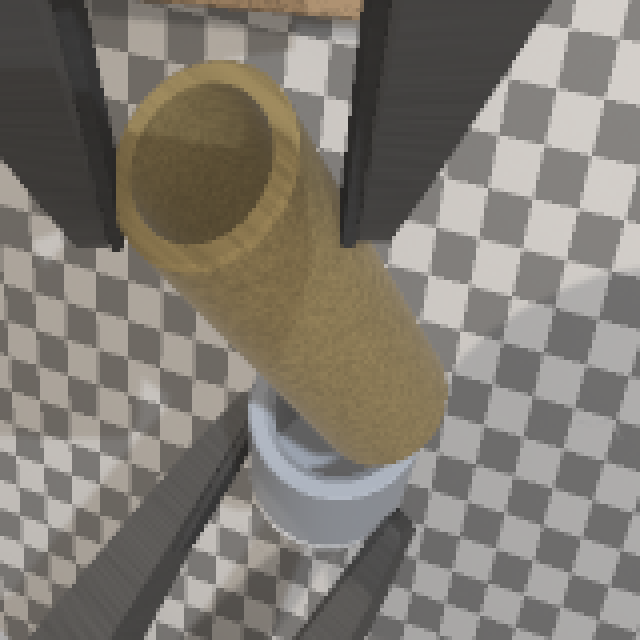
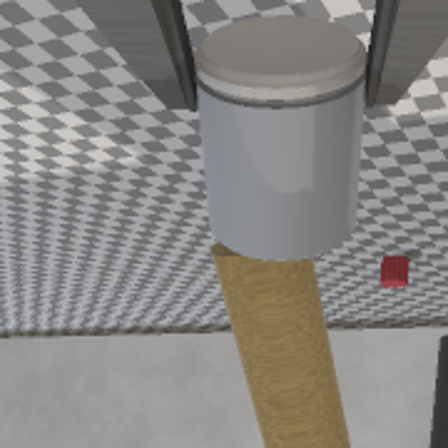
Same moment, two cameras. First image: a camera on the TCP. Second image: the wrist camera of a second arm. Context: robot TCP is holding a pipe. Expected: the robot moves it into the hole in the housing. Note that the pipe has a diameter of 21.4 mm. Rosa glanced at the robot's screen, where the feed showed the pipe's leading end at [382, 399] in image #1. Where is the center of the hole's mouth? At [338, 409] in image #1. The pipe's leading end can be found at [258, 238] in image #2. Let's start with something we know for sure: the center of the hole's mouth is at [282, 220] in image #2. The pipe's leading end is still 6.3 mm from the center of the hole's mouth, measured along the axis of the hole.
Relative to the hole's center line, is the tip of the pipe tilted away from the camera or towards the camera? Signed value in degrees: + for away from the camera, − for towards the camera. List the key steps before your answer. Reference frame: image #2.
Tip at [258, 238]
50 mm back along its center line: [305, 435]
If it were straight, that would be at [265, 407]
The difference has a component of 37.1 px towards the camera
At about 2.69 px/mm, that's 37.1 / 2.69 = 13.8 mm
Its rear end leans asin(13.8 / 50) = 16° that way, so its tip points away from the camera
Answer: 16
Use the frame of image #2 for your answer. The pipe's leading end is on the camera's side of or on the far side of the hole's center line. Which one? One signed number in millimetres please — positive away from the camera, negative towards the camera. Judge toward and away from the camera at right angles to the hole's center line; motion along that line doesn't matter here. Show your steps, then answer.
Image #2: tip at [258, 238], hole at [282, 220]
Image #1: tip at [382, 399], hole at [338, 409]
Let g be the gap along the axis, d the offset away from image #2's camera, and s the offset to the right in image #2
s ≈ -5.4 mm
In image #2 it looks 3.5 mm out along the axis: 0.87 g - 0.5 d - 0.01 s = 3.5
In image #1 it looks 2.5 mm out along the axis: 0.36 g + 0.75 d + 0.56 s = 2.5
Solving: g = 6.4 mm, d = 4.3 mm
Answer: 4.3
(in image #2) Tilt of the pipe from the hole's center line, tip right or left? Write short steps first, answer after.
Tip at [258, 238]
50 mm back along its center line: [305, 435]
If it were straight, that would be at [265, 407]
The difference has a component of 38.3 px right
At about 3.85 px/mm, that's 38.3 / 3.85 = 9.9 mm
Its rear end leans asin(9.9 / 50) = 11° that way, so its tip points left
Answer: Left
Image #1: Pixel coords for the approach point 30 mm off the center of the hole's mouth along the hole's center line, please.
[351, 329]
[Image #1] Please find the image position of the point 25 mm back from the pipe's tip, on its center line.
[340, 344]
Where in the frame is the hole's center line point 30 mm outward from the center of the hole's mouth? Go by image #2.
[284, 337]
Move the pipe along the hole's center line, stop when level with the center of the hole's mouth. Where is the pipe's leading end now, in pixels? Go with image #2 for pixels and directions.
[257, 211]
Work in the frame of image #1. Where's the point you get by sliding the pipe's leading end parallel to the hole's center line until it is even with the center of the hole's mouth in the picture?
[378, 414]
